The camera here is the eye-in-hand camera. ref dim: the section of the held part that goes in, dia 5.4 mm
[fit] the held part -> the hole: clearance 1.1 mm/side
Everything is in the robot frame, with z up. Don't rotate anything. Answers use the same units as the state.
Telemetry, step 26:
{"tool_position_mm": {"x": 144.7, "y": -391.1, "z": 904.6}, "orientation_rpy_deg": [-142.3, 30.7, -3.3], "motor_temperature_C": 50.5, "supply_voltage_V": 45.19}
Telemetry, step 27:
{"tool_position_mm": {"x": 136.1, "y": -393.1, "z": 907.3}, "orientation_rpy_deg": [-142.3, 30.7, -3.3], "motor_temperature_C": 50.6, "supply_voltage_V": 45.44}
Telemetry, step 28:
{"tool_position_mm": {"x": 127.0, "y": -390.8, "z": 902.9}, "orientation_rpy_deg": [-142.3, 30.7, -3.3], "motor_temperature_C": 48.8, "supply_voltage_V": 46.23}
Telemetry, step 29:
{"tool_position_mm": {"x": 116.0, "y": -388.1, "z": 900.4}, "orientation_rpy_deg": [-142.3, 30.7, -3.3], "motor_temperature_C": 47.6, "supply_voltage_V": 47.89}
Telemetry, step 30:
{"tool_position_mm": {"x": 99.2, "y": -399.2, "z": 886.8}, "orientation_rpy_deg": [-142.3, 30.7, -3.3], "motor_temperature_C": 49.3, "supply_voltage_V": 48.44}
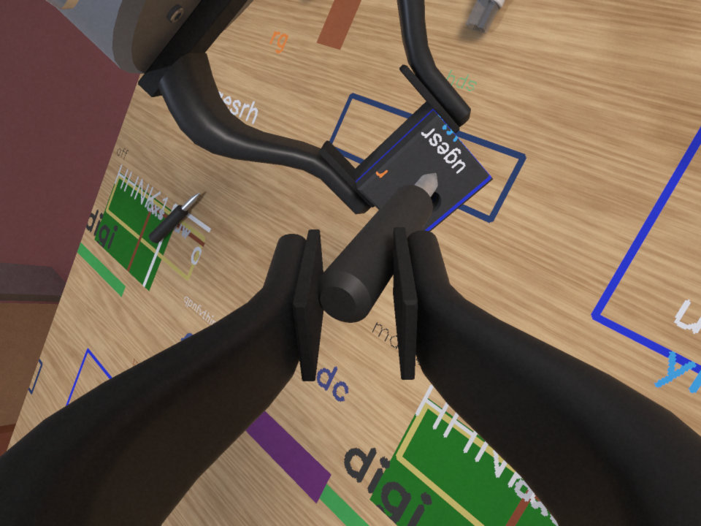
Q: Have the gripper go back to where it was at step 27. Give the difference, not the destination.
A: {"x": 36.9, "y": 6.1, "z": 20.5}
